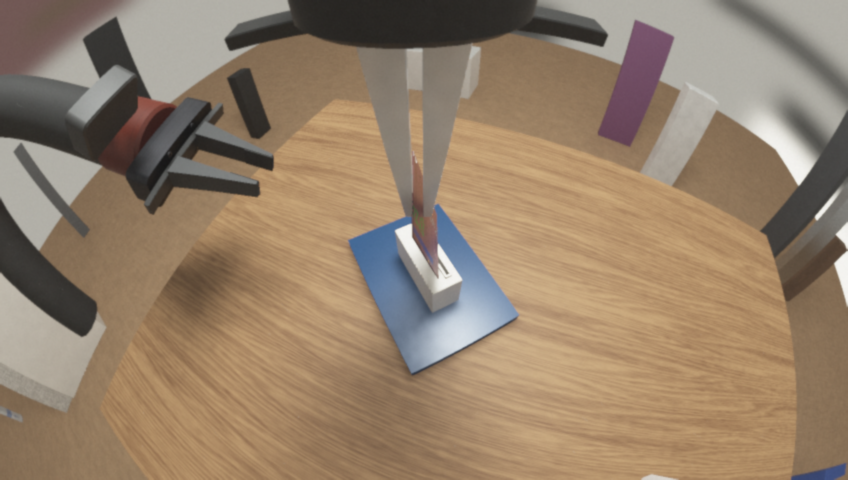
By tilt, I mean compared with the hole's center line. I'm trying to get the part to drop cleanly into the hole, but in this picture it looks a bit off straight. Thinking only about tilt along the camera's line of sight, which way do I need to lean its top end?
Away from the camera

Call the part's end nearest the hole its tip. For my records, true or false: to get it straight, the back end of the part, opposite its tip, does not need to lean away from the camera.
False

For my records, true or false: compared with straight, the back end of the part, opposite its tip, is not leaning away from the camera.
True

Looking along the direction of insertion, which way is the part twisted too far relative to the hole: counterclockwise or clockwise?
clockwise

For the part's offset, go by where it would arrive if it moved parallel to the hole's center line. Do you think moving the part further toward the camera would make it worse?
Yes

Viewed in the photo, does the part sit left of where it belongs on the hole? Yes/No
No

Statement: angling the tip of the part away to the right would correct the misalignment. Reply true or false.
false

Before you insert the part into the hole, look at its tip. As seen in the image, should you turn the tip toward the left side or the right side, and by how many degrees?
The left side, 9.6 degrees
